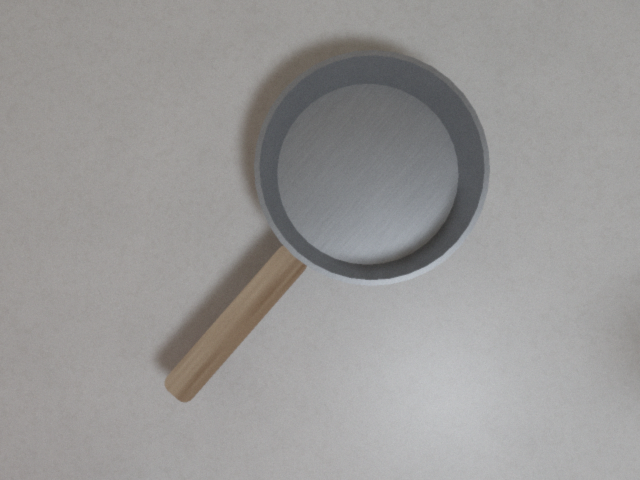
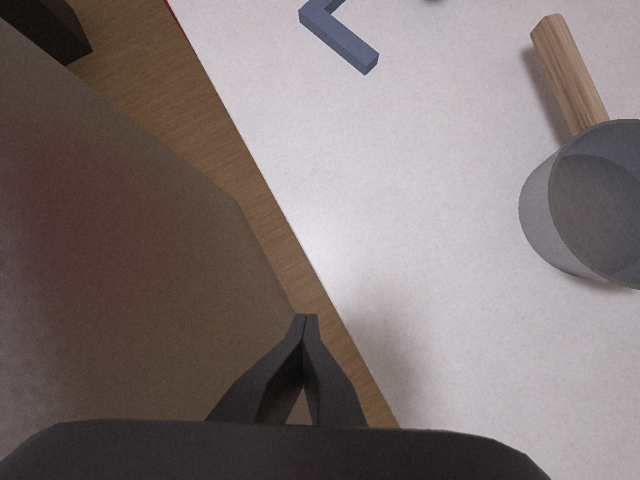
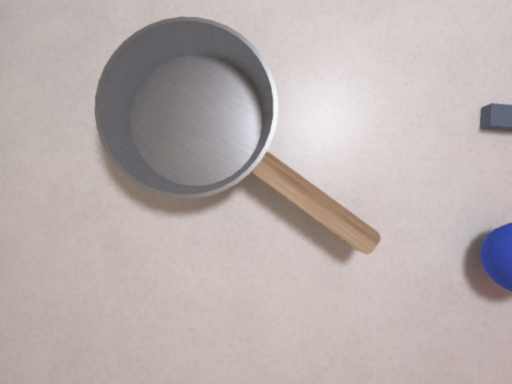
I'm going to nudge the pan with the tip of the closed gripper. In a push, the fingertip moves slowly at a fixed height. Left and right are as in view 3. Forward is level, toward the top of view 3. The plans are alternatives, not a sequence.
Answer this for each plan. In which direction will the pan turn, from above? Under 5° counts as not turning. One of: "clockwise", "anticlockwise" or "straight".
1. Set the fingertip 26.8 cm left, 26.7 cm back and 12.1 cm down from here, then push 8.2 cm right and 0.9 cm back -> anticlockwise
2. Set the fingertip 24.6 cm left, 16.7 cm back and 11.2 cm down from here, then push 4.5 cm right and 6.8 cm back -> anticlockwise
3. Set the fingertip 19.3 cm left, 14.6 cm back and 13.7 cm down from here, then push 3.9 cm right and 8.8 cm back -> straight
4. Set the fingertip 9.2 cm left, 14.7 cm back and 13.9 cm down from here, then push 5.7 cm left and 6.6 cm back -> anticlockwise
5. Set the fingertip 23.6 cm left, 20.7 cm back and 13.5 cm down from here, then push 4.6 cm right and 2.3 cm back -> straight
